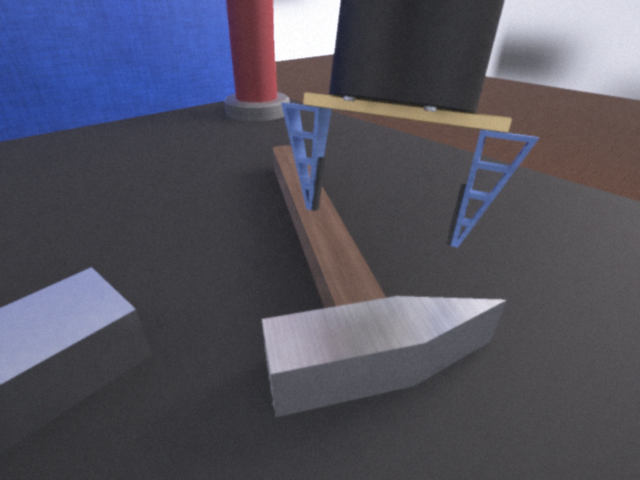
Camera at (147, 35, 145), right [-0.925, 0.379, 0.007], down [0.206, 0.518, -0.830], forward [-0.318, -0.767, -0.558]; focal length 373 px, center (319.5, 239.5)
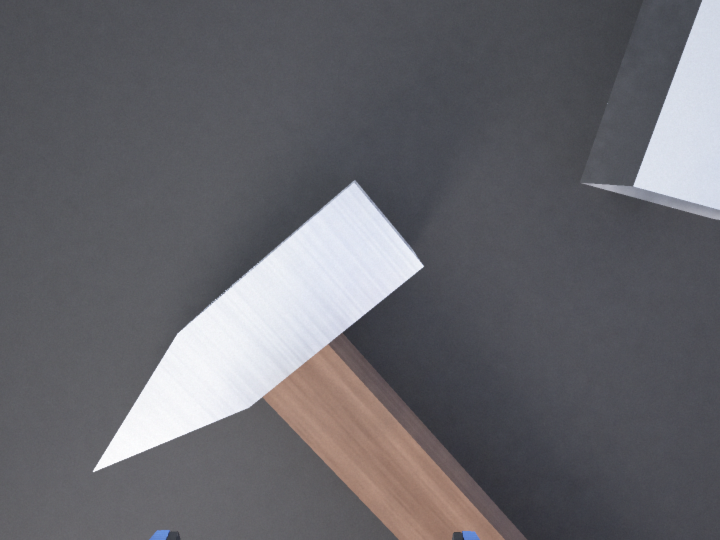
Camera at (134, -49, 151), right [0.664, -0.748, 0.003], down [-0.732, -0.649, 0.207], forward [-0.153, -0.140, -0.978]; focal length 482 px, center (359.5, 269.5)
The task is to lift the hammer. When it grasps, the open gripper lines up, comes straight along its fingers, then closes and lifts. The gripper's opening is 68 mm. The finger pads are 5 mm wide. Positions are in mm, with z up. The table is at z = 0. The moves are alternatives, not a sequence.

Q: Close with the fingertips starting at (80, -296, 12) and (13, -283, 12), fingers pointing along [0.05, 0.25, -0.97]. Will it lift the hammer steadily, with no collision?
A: No

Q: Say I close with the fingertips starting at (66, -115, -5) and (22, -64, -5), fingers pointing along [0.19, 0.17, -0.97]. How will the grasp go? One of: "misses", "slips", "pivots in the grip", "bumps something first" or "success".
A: bumps something first
